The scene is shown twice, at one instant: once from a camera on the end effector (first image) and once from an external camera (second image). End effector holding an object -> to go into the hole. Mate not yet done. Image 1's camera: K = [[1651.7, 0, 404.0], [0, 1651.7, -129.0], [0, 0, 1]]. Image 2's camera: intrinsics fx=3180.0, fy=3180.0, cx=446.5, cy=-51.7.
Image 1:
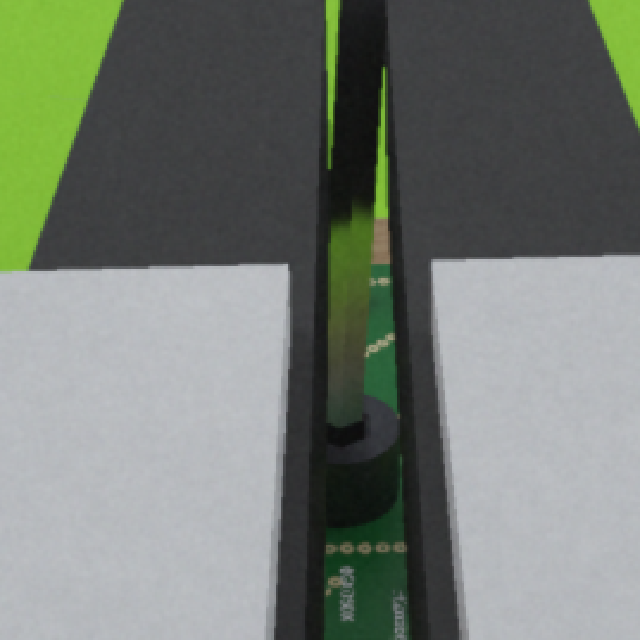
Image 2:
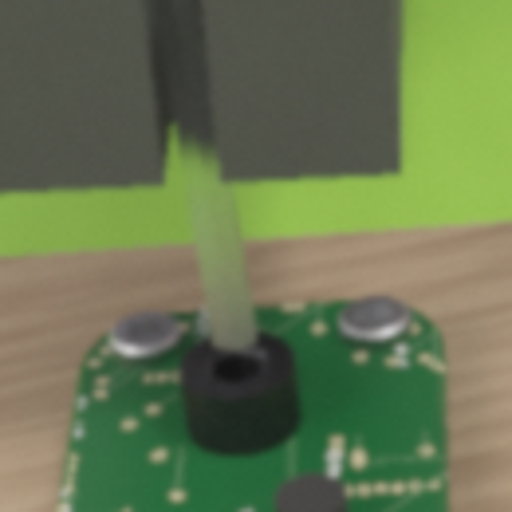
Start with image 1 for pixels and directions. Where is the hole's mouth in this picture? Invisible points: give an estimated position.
(340, 426)
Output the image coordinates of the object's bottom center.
(339, 414)
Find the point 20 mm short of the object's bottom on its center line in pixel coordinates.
(353, 177)
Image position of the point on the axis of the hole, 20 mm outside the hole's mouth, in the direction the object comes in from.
(340, 186)
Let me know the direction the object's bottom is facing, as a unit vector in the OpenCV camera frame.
[-0.06, 0.94, 0.33]
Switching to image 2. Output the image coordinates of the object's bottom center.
(236, 339)
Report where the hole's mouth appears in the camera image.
(237, 363)
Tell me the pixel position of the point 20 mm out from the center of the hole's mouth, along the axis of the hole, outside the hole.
(208, 142)
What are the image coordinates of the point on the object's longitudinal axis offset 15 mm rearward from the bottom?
(206, 170)
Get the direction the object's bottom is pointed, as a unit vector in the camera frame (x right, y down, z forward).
[0.12, 0.90, 0.42]
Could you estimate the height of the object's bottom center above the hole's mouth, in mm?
1.7 mm
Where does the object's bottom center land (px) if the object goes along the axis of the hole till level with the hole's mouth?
(238, 357)
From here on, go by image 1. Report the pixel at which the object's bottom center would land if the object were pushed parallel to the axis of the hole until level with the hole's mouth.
(339, 433)
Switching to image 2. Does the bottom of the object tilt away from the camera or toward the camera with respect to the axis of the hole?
Toward
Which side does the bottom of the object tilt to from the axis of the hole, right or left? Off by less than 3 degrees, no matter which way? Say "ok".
ok
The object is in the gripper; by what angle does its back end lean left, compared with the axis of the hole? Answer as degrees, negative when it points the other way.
2
